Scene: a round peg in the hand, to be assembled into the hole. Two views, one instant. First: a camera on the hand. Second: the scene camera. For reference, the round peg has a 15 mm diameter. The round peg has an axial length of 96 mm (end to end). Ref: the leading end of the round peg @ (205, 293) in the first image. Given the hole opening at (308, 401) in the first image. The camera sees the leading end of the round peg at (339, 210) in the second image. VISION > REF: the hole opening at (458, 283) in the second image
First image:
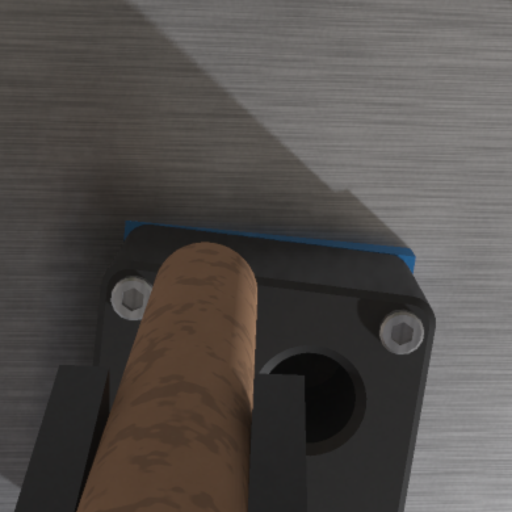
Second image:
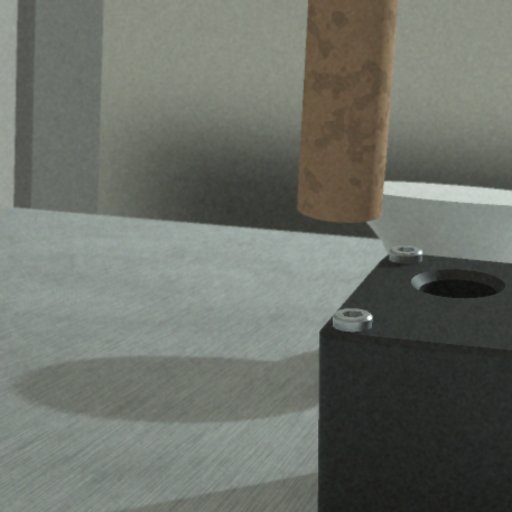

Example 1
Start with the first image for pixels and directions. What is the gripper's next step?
Swing the round peg's back end 2.9° toward the top of the picture, pivoting on its tip. Move the round peg 16 mm to the right and 21 mm toward the bottom of the picture. Then guide it straight in.
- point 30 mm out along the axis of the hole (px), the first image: (315, 461)
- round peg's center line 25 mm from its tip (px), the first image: (196, 342)
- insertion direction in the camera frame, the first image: [0.04, -0.28, 0.96]
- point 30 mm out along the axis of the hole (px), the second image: (465, 131)
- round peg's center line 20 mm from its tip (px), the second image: (346, 100)
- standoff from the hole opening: 17 mm
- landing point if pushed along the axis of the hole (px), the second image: (338, 302)
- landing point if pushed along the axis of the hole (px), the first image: (210, 271)
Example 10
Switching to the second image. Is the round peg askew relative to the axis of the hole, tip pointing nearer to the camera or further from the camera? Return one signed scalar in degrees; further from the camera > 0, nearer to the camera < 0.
0.7
